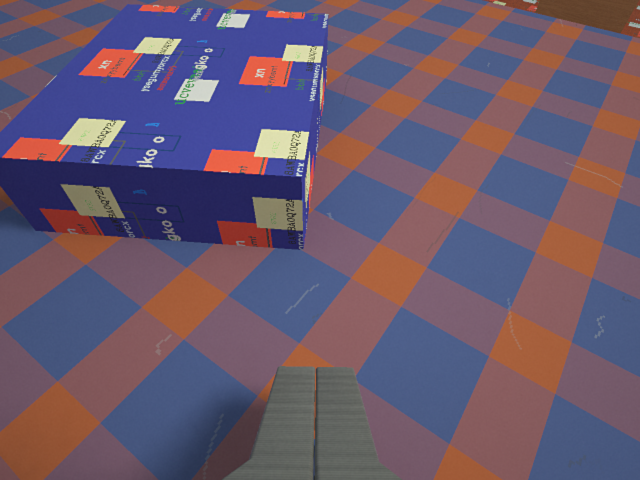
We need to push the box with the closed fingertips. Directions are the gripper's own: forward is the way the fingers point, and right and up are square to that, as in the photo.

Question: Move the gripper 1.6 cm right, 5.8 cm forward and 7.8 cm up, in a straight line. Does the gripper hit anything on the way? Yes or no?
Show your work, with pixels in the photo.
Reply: Path of the gripper's tip: (315, 407) to (364, 111)
Height above the table: 1.9 cm to 4.6 cm
Nothing is in the way.
Answer: No
